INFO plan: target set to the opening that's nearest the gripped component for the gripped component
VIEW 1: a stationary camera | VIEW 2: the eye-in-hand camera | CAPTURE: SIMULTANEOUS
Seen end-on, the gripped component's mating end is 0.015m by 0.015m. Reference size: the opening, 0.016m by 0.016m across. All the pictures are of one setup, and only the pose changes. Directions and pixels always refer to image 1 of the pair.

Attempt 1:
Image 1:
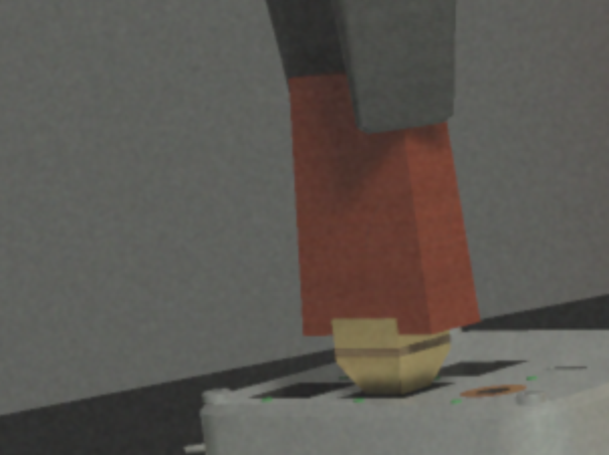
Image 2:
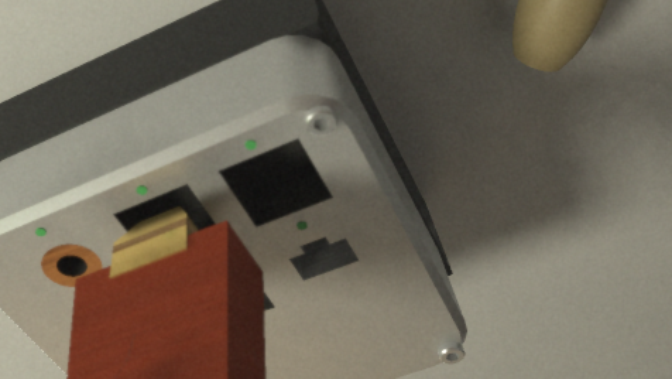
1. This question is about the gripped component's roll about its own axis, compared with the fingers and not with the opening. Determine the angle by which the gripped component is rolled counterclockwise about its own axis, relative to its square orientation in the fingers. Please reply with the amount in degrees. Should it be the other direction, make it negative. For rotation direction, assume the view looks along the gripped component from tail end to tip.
+29
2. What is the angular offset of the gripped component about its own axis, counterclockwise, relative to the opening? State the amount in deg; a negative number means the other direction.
0
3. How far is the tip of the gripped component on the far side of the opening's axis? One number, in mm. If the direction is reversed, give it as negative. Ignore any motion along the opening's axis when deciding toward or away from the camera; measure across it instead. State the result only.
0
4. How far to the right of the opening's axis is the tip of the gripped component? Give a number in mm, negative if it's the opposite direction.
0
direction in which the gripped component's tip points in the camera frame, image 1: [0.12, 0.96, 0.25]
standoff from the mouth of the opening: 0 mm

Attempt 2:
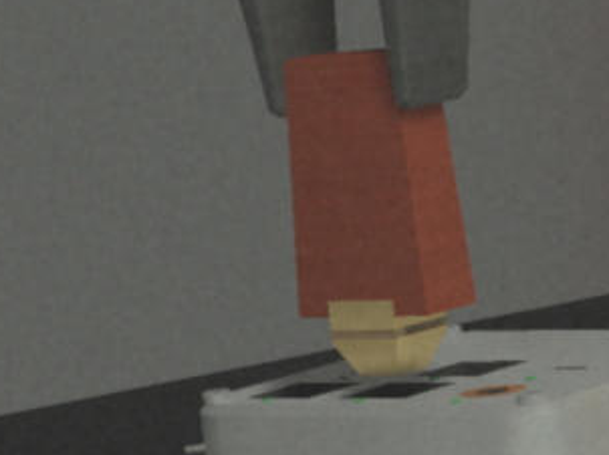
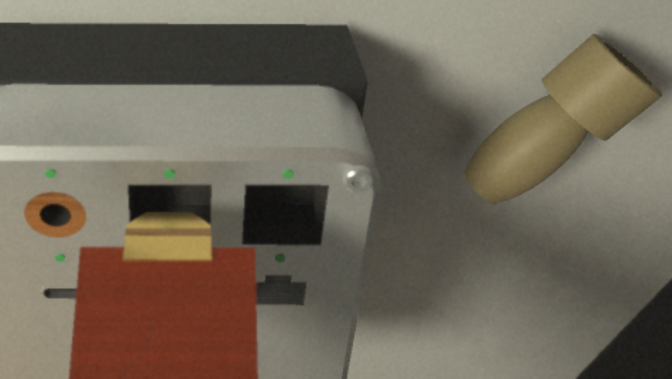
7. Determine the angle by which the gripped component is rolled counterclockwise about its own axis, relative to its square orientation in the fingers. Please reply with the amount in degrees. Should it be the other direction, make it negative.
0
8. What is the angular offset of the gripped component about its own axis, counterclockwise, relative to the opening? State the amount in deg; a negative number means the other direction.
0
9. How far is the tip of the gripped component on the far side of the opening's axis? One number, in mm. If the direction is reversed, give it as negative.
0
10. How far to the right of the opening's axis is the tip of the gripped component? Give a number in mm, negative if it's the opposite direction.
0
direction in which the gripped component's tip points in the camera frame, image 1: [0.12, 0.96, 0.24]
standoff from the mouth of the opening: 4 mm

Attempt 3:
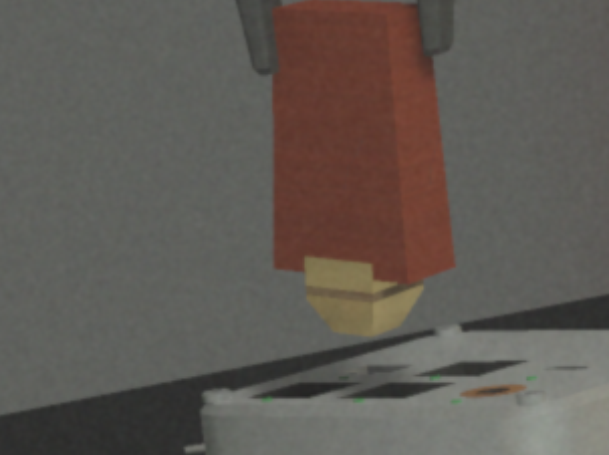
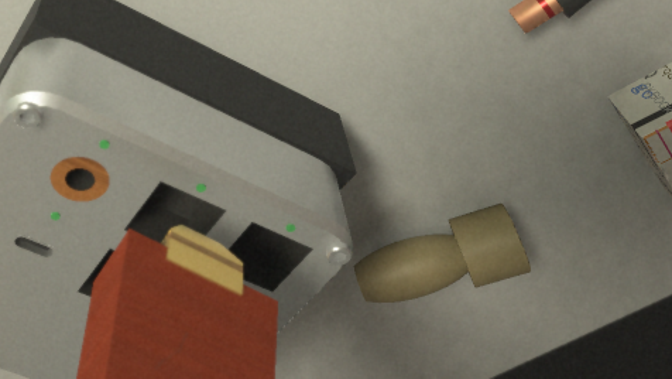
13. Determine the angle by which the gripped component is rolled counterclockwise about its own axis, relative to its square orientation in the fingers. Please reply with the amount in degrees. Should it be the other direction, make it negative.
-29
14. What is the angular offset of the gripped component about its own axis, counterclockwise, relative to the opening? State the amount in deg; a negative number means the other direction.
+2
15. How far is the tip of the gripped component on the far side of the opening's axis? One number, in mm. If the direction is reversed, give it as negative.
-4
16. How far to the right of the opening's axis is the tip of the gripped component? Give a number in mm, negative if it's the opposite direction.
-4
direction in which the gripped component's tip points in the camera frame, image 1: [0.06, 0.93, 0.36]
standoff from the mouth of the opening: 12 mm
